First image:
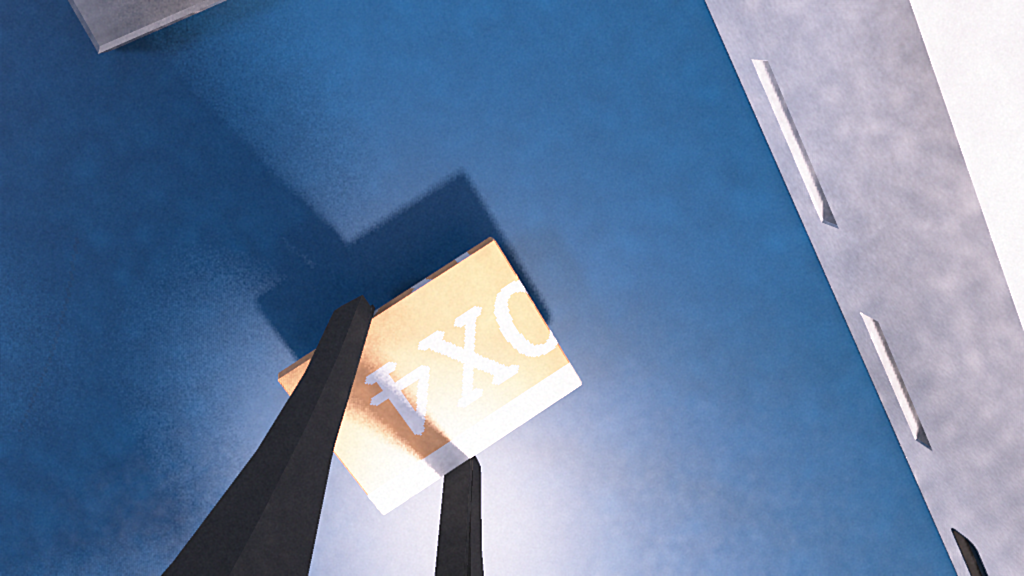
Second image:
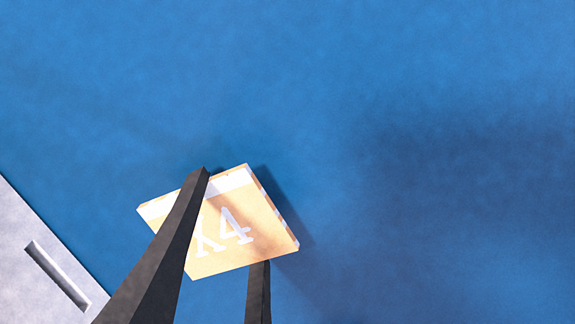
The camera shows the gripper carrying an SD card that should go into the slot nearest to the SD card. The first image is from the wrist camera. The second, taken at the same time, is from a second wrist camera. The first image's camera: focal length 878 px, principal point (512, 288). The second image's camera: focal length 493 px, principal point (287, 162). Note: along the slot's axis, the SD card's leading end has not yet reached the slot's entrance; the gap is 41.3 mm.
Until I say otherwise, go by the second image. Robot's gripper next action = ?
It's lined up and straight, so guide it straight in.
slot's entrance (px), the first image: (796, 146)
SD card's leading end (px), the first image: (538, 312)
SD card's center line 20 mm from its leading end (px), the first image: (409, 395)
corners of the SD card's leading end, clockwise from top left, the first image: (491, 235), (495, 239), (582, 383), (578, 377)
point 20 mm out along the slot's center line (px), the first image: (672, 225)
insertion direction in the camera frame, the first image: [0.84, -0.54, 0.06]
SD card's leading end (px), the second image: (166, 243)
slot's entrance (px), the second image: (59, 277)
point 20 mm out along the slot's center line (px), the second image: (107, 261)
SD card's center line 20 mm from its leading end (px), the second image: (230, 222)
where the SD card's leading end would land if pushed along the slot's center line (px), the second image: (59, 279)
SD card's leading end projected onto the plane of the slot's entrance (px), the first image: (797, 145)
